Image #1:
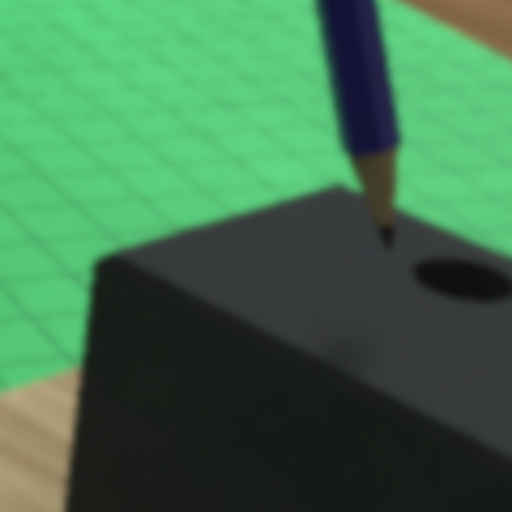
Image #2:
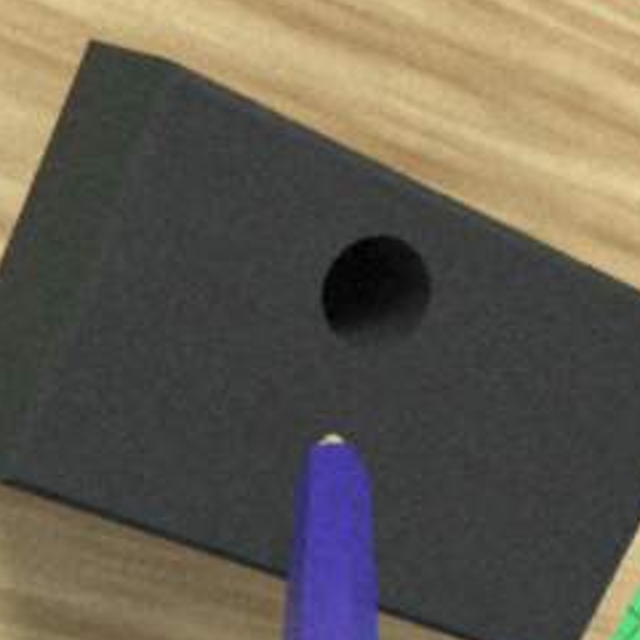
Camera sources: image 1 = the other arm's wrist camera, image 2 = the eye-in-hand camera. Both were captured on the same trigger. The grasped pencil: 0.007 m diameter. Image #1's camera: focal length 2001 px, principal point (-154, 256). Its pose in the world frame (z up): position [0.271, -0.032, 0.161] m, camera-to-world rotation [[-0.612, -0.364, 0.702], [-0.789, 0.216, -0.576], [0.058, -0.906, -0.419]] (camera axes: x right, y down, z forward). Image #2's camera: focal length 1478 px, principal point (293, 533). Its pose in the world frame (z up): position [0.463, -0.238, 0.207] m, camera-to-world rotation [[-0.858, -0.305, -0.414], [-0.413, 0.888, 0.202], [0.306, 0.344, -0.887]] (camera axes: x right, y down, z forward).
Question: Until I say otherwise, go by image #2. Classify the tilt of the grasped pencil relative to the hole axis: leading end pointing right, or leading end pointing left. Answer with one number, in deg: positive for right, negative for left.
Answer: 19
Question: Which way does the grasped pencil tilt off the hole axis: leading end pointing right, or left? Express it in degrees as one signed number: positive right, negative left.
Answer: 19
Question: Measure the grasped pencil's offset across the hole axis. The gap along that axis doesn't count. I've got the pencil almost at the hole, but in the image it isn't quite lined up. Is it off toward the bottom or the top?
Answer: bottom
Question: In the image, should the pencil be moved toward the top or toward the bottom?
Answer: Top
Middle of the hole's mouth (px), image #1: (463, 279)
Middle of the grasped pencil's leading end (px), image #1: (389, 248)
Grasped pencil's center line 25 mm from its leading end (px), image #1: (353, 43)
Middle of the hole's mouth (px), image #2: (376, 293)
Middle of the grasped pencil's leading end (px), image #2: (332, 435)
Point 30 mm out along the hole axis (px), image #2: (495, 360)
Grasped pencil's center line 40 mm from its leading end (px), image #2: (330, 580)
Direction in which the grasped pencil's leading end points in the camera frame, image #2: [0.03, -0.35, 0.94]
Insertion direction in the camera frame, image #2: [-0.31, -0.34, 0.89]
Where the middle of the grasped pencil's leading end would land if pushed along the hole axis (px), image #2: (310, 416)
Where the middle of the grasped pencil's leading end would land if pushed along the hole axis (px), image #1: (379, 304)
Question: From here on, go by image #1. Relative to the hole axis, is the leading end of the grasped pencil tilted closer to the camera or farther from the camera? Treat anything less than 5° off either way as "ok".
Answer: ok
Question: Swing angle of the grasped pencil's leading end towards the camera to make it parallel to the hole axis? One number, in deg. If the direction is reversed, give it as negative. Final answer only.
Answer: -3
